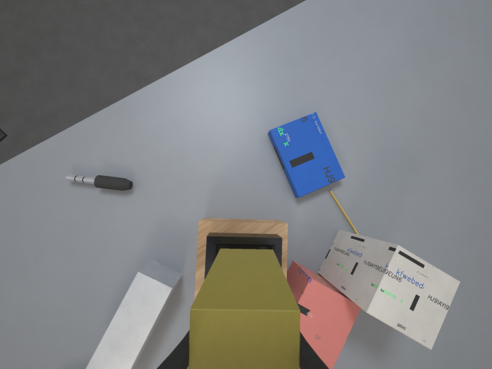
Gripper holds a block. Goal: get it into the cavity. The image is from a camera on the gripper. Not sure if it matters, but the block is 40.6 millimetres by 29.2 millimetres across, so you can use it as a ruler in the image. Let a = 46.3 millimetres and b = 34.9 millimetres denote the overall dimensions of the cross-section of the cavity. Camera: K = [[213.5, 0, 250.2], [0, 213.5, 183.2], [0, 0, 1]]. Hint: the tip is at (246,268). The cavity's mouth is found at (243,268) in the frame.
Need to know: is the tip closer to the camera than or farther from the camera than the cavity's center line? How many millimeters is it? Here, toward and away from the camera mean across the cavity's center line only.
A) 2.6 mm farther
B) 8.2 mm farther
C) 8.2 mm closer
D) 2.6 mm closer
D
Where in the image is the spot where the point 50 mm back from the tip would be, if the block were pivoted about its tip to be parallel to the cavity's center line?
(252,297)
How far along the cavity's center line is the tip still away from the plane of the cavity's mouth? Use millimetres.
Can't tell exactly from this far: about 4 to 24 mm. A closer look would settle it.
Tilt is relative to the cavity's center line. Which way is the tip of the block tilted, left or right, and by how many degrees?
Right, 5 degrees
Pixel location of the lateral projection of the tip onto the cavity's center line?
(244,272)
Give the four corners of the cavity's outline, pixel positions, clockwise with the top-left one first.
(215,246), (272,247), (271,291), (213,291)
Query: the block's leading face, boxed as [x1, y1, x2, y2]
[219, 248, 273, 288]
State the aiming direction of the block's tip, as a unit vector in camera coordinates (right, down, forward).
[-0.01, 0.04, 1.00]
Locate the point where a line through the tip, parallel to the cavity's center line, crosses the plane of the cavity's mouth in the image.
(245,265)
